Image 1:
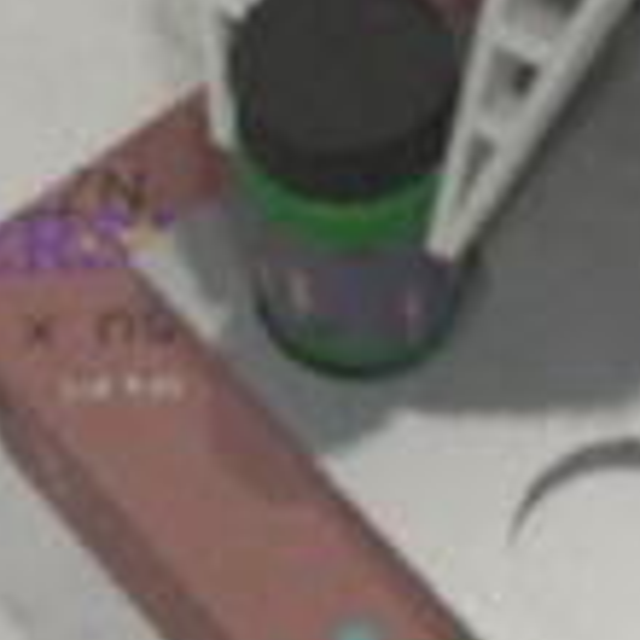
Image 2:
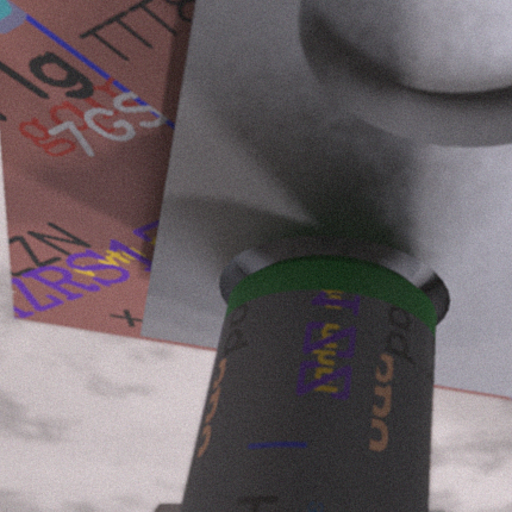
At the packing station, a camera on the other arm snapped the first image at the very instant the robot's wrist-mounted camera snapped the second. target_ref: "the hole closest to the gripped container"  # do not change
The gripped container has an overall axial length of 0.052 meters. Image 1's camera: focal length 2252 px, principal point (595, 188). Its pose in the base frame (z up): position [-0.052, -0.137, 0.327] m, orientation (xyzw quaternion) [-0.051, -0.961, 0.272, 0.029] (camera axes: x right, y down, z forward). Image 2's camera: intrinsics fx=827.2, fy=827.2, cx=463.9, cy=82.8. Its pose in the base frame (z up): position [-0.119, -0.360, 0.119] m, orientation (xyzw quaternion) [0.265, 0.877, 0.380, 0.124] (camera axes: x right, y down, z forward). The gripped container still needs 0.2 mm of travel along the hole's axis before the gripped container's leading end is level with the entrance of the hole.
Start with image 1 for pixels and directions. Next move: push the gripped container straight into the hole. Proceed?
Yes. It's lined up and straight, so guide it straight in.
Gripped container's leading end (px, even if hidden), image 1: (366, 280)
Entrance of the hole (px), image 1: (369, 279)
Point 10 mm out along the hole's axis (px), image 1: (364, 241)
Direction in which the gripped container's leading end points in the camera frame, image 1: [-0.03, 0.53, 0.85]
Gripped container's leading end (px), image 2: (335, 301)
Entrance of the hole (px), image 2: (335, 298)
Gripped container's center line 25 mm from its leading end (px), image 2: (308, 498)
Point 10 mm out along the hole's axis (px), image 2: (326, 369)
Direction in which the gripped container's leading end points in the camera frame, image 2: [0.02, -0.73, 0.68]
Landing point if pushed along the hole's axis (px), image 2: (335, 299)
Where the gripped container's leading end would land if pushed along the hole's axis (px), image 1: (367, 281)
